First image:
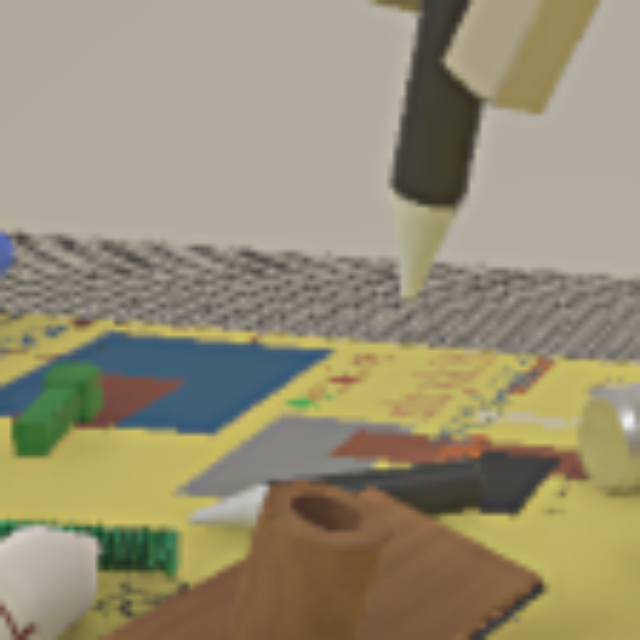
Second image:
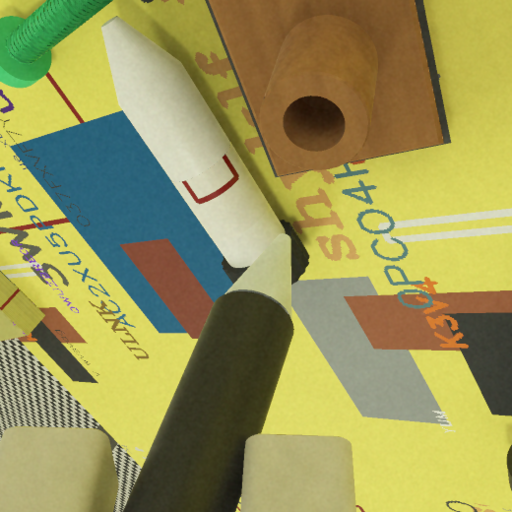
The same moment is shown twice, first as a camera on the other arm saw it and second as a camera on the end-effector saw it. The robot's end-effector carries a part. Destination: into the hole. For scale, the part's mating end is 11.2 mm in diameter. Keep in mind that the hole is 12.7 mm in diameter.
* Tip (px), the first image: (407, 298)
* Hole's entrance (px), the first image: (328, 513)
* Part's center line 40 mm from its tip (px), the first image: (453, 52)
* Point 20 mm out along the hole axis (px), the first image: (358, 410)
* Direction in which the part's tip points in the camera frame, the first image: [-0.22, 0.86, 0.46]
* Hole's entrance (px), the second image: (313, 124)
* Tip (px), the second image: (284, 238)
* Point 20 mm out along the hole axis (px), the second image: (300, 182)
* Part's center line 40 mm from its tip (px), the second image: (203, 450)
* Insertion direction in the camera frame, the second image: [0.17, -0.71, 0.69]
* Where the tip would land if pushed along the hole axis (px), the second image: (315, 109)
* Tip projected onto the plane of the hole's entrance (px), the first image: (342, 511)

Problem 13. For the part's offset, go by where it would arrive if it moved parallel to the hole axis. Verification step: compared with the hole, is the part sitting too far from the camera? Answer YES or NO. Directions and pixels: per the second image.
NO

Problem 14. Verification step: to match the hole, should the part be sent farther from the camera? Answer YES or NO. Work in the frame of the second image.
YES

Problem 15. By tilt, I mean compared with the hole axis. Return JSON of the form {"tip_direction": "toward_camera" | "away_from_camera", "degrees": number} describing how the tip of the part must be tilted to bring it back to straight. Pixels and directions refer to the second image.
{"tip_direction": "away_from_camera", "degrees": 4}

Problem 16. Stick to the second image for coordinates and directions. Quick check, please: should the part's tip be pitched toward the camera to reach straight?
No

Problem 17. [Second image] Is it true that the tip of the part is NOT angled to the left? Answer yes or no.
yes

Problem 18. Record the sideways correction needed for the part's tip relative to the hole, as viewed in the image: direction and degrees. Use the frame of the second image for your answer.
Left, 5°
